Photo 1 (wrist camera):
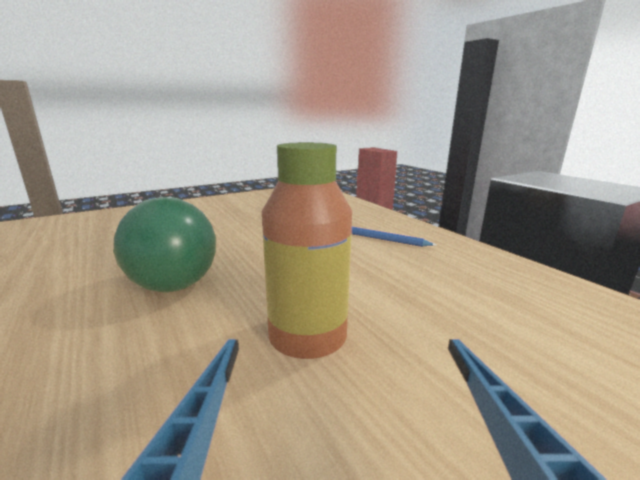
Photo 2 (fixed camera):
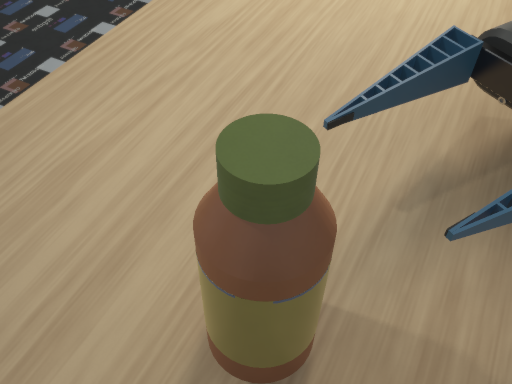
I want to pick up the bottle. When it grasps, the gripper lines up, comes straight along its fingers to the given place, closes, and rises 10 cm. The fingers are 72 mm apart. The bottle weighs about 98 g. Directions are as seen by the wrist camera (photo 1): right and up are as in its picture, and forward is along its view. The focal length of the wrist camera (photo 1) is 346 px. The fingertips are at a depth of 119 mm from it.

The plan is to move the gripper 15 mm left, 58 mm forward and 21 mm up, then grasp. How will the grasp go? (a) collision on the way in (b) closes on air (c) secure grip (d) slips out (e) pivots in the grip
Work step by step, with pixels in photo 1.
Open fingertips: [236, 267] and [377, 268]
Their height above the table: 44 mm
Way in: clear.
The fingers overlap it by 16 mm from their tips.
Width at the pads: 42 mm
Once gripped, the pads press on it about 15° from head-on.
Weight: about 98 g
Center of mass: [307, 260]
The pads can hold that.
Answer: c

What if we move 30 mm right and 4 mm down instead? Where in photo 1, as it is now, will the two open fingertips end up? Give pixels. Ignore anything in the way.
[327, 355] and [536, 355]

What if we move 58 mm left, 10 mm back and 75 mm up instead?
[47, 113] and [277, 115]
